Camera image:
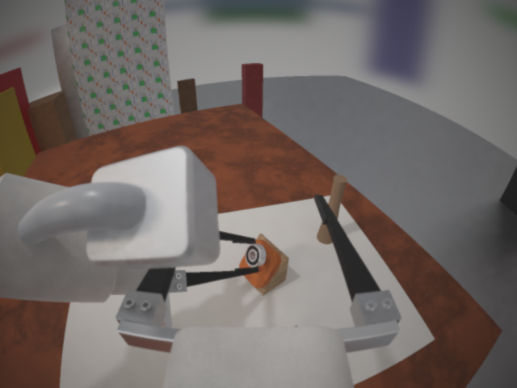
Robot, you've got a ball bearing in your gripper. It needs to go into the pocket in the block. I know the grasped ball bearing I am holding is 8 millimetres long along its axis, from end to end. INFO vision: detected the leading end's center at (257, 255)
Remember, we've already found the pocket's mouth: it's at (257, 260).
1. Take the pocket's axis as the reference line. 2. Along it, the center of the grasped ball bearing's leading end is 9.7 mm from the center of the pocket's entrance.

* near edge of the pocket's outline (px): (267, 260)
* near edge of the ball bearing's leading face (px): (265, 255)
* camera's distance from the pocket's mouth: 28.6 cm
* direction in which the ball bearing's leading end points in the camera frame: [0.74, 0.15, 0.66]
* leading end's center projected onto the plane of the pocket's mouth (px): (263, 255)
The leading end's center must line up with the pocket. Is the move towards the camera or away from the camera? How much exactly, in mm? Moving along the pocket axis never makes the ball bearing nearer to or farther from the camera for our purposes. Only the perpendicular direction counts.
away, 7.7 mm
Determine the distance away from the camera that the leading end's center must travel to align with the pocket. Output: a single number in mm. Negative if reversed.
+7.7
